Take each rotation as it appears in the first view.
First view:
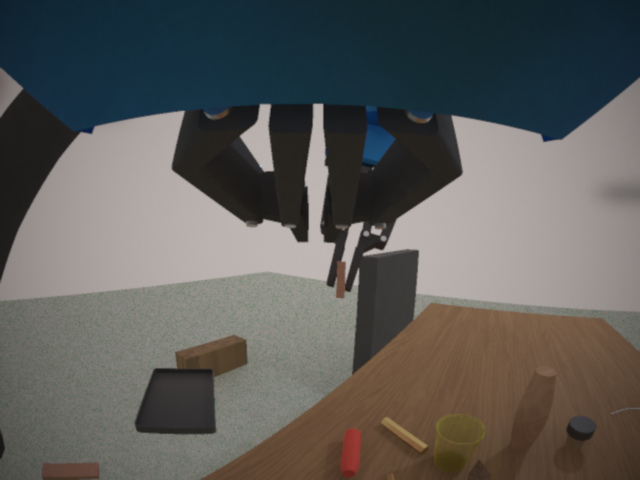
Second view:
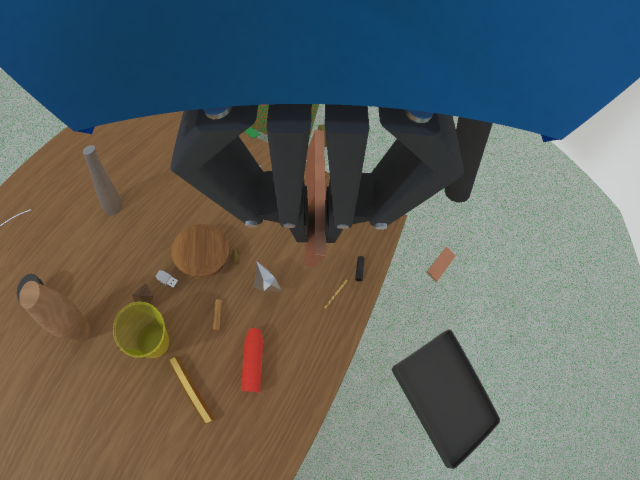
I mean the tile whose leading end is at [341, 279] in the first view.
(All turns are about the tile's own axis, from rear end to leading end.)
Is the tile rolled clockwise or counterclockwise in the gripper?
Counterclockwise

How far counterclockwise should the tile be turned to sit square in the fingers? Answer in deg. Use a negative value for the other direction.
-13.3
